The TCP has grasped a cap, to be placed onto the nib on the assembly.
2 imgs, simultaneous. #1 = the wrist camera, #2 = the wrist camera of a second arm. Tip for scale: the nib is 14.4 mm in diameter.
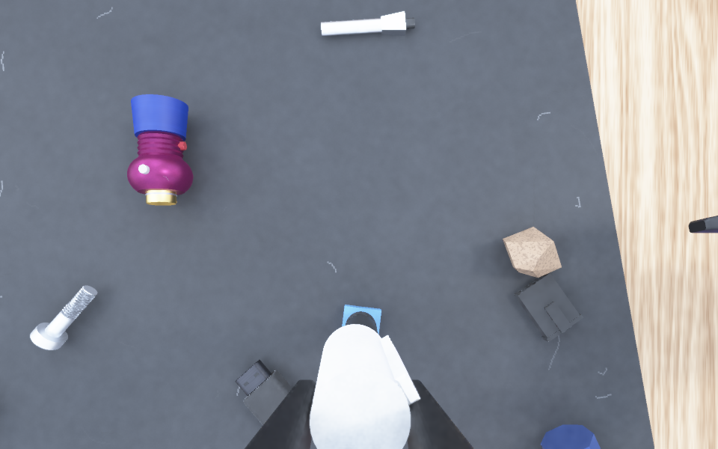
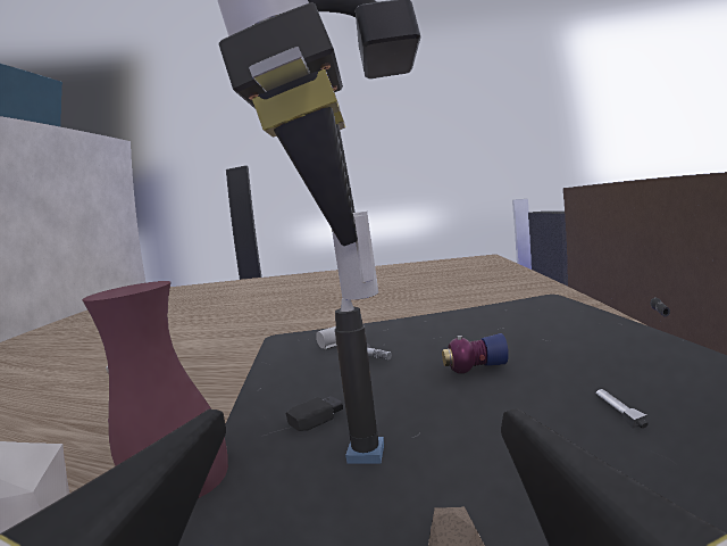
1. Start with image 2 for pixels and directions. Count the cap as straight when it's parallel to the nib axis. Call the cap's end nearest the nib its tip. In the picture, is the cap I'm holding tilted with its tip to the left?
No
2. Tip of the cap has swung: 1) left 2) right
2
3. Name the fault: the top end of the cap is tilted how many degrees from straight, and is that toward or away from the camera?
2 degrees toward the camera
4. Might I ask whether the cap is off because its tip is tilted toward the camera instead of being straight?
No
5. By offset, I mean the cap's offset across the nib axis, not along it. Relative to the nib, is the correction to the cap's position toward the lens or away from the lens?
Toward the lens
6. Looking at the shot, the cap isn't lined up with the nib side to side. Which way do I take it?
Left
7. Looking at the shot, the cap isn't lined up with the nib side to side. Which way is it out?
Right
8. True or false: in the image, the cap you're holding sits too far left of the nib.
False
